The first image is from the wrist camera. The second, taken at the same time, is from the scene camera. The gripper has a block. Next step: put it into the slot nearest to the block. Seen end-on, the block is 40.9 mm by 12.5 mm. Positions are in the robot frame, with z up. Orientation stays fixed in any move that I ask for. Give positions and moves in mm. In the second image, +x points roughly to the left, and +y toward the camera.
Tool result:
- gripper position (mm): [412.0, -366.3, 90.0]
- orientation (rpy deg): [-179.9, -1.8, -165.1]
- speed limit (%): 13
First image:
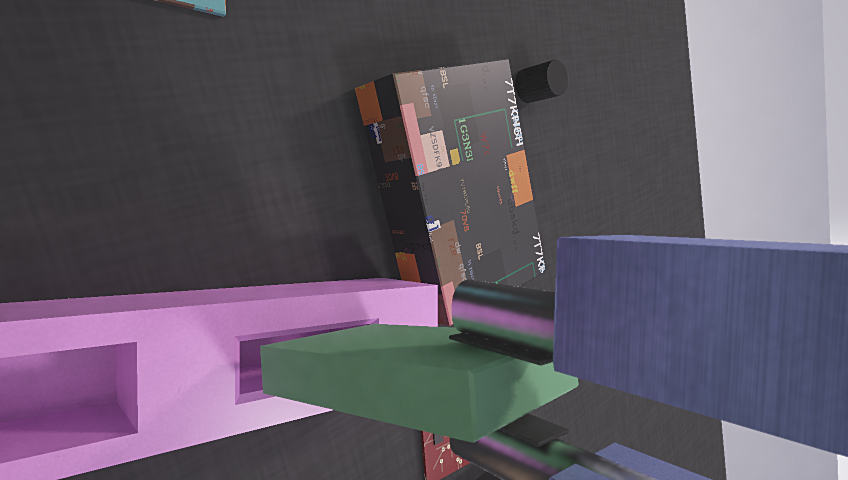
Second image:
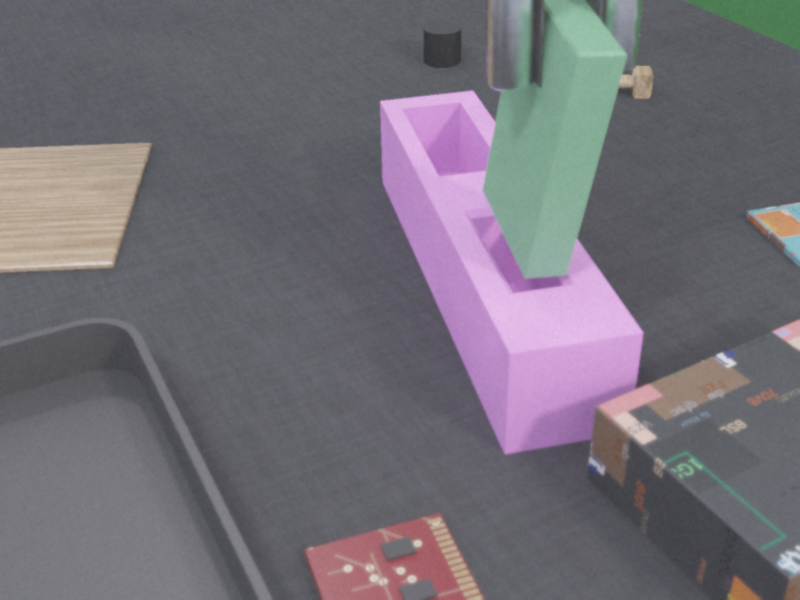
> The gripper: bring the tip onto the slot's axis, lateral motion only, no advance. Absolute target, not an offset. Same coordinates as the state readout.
[413.6, -366.6, 90.0]

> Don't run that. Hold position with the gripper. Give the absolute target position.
[412.0, -366.3, 90.0]

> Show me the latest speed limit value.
13%
